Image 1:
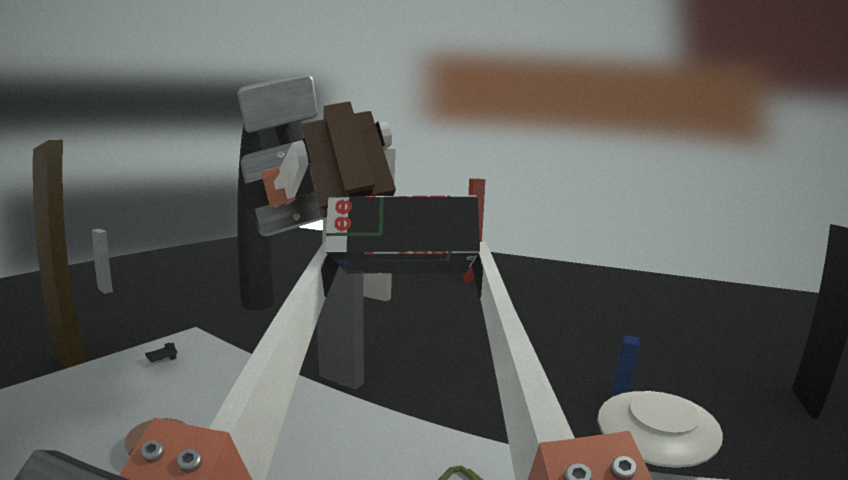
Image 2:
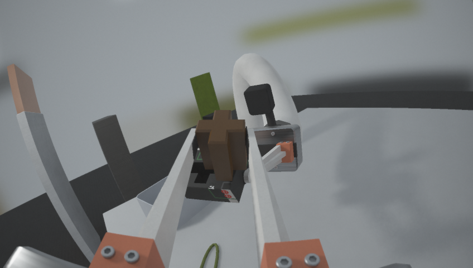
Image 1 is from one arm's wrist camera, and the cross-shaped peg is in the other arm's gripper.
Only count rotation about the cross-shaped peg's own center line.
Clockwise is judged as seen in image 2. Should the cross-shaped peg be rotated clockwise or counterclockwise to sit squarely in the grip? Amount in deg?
4° counterclockwise
